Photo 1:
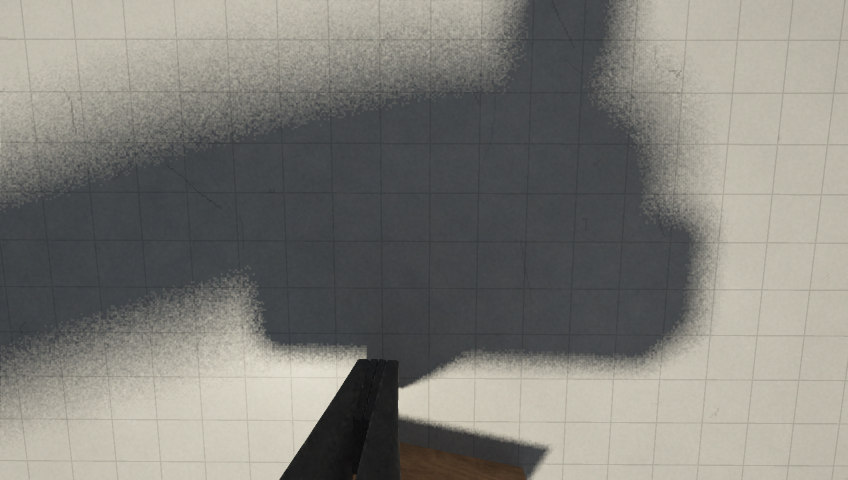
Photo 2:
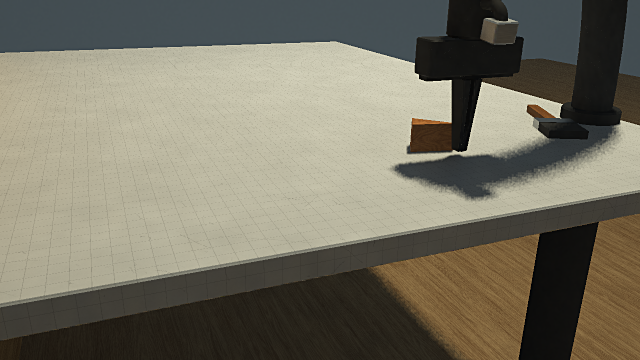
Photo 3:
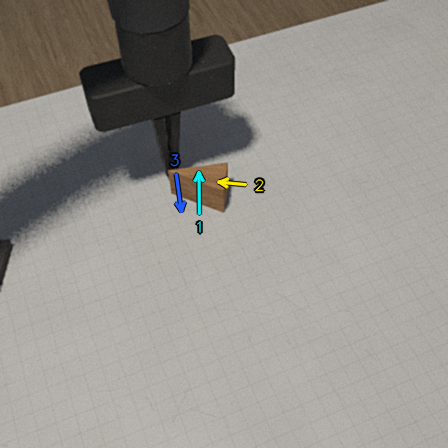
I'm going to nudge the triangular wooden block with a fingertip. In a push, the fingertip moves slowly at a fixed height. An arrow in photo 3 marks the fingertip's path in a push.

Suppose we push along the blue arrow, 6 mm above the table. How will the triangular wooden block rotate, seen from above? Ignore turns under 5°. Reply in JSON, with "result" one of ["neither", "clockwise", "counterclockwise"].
{"result": "counterclockwise"}
